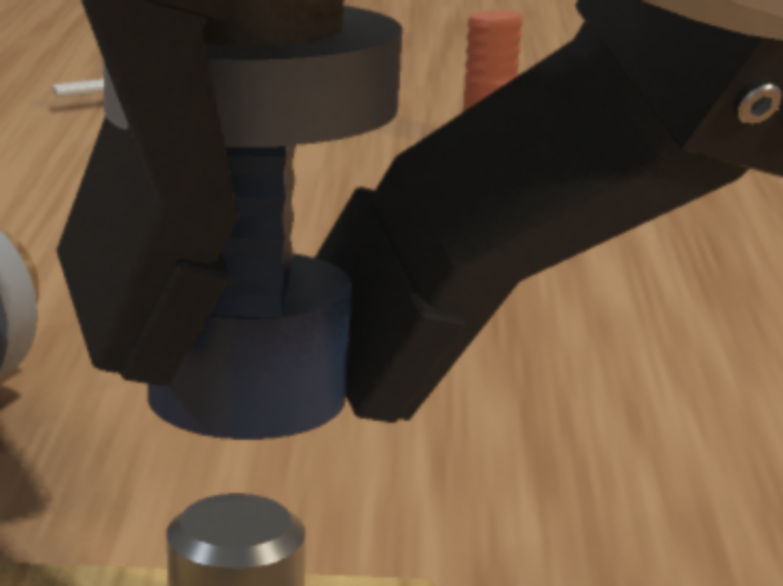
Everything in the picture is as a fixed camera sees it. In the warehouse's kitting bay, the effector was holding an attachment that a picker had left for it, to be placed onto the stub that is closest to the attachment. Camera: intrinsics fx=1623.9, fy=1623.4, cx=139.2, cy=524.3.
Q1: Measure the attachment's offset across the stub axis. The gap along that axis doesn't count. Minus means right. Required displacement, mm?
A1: 1.5 mm
